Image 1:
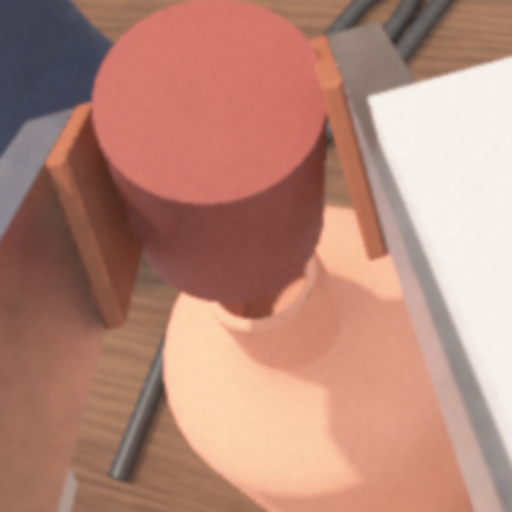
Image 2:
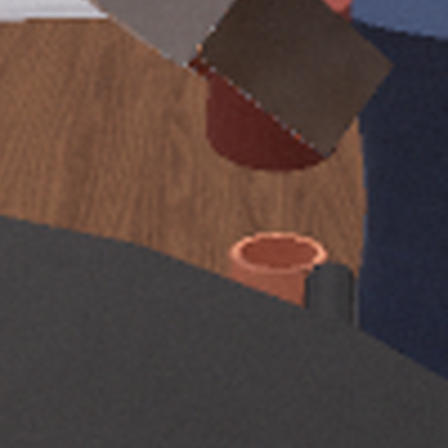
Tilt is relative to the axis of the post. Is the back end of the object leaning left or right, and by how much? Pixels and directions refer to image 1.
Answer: Right, 13°
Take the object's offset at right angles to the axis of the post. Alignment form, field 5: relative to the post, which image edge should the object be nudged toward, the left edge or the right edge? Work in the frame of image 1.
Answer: Left edge
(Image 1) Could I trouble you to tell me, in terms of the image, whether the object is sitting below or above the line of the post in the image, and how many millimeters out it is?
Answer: Below, 3 mm
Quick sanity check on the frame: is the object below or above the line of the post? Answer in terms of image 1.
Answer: Below
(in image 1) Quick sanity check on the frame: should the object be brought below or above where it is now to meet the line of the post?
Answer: Above
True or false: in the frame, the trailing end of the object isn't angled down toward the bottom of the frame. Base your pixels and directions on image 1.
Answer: False
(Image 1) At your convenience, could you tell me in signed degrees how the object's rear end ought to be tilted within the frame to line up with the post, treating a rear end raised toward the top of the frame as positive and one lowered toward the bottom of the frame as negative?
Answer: +3°
